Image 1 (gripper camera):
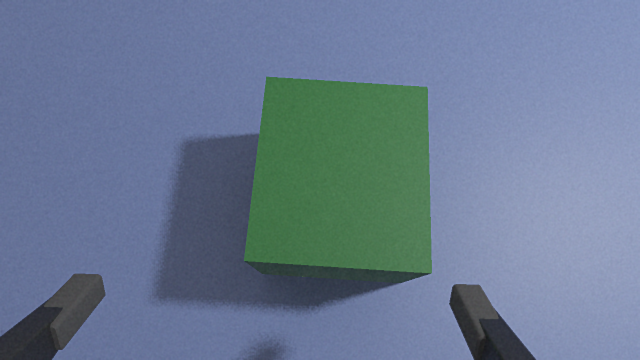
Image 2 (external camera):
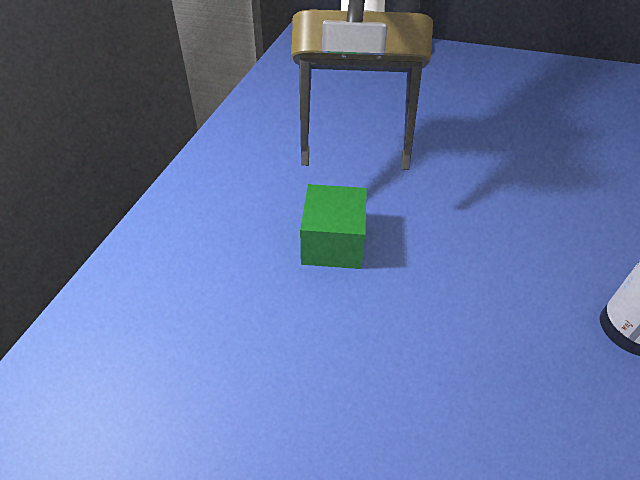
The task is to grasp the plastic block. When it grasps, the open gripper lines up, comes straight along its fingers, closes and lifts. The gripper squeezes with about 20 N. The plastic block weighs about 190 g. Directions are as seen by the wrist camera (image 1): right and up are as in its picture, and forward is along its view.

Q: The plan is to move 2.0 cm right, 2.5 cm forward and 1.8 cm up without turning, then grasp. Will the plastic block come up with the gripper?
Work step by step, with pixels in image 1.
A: Open fingertips: (203, 213) and (484, 221)
Their height above the table: 5.0 cm
Way in: clear.
The fingers overlap it by 0.1 cm from their tips.
Width at the pads: 6.1 cm
Once gripped, the pads press on it head-on.
Weight: about 190 g
Center of mass: (338, 187)
The pads can hold that.
Answer: Yes.

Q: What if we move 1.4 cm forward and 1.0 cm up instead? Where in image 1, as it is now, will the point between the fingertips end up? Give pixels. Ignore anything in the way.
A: (282, 246)

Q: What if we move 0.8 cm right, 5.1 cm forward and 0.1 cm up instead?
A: (311, 252)

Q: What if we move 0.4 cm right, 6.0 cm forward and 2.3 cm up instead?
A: (302, 196)

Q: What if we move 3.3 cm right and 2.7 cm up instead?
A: (396, 192)

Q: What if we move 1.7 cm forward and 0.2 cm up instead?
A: (283, 268)

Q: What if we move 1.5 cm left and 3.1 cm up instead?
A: (223, 178)
